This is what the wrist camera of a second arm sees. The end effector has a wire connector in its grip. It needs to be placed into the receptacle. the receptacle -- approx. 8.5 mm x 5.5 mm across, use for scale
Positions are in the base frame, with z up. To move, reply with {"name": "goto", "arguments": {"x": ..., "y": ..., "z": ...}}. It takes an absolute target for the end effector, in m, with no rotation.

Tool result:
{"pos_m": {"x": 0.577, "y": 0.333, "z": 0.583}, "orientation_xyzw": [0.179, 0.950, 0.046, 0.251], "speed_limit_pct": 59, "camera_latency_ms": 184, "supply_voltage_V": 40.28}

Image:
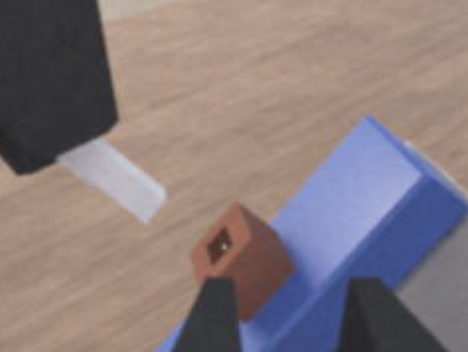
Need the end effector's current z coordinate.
0.583
